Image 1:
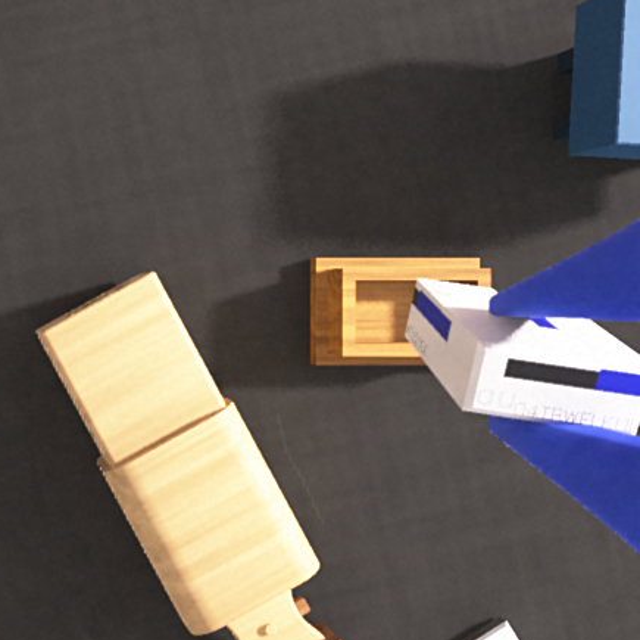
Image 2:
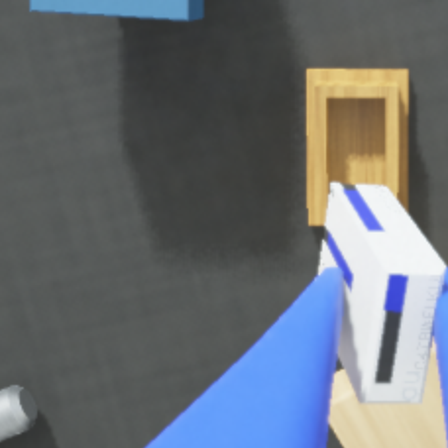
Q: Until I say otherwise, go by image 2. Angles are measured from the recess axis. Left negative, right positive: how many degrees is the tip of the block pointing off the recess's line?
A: -13.9°
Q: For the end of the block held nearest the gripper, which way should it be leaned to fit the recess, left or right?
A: left
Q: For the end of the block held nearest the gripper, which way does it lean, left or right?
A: right
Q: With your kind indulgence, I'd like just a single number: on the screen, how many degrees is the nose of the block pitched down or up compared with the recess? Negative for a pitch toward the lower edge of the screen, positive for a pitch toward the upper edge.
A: +8.6°
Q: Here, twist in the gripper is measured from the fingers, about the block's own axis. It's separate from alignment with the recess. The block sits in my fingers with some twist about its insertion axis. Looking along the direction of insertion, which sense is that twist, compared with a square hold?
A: Clockwise
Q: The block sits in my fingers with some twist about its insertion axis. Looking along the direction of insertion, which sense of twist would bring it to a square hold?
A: Counterclockwise
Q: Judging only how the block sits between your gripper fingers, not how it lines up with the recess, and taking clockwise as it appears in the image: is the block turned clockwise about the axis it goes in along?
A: Yes
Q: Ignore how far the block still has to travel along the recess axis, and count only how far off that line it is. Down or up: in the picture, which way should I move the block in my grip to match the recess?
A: up
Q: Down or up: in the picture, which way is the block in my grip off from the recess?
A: down
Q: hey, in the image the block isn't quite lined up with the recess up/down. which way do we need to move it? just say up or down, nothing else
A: up
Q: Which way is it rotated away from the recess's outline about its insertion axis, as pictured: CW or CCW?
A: CW
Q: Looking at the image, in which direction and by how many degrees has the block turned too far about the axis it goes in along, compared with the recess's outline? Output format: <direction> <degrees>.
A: clockwise 7.5
